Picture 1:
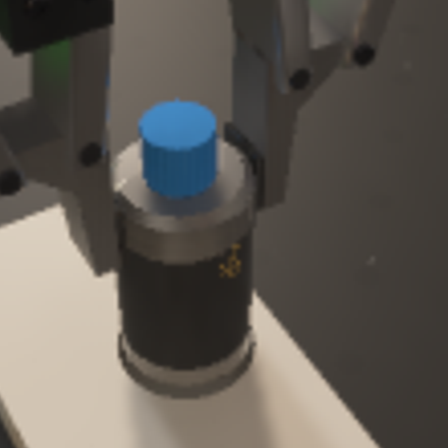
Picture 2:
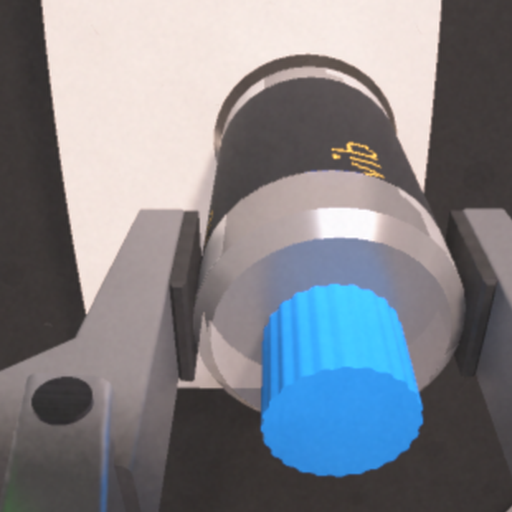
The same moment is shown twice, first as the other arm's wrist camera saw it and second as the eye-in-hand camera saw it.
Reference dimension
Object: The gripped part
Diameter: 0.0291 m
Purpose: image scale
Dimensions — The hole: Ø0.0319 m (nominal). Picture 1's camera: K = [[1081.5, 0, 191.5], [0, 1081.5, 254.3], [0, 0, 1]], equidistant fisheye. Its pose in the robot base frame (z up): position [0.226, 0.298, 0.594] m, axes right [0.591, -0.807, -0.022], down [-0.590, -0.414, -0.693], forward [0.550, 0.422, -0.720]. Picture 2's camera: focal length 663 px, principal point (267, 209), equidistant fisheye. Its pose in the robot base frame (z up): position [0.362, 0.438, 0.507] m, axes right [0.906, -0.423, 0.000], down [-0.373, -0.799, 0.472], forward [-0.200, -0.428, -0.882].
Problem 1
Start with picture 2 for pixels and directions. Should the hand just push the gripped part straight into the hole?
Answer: Yes. It's lined up and straight, so push it straight in.
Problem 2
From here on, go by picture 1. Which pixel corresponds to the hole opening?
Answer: (186, 343)
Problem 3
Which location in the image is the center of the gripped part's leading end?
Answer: (186, 340)
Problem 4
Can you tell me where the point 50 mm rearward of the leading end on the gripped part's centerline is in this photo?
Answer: (180, 178)
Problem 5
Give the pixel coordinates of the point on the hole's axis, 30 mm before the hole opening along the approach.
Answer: (182, 252)
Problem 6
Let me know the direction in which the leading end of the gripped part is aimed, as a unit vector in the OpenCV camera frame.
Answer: [0.02, 0.69, 0.72]
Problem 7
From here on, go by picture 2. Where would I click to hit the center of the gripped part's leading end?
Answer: (307, 145)
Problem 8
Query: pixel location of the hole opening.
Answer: (306, 143)
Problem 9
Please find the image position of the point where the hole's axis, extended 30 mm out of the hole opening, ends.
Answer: (317, 231)
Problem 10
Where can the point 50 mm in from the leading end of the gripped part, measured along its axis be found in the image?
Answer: (331, 331)
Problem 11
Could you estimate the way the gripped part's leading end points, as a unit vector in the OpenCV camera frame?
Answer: [0.00, -0.47, 0.88]
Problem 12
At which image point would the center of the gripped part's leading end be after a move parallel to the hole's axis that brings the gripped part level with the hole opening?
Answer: (306, 143)
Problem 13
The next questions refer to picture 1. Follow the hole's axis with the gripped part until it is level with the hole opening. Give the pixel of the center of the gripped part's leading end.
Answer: (186, 343)
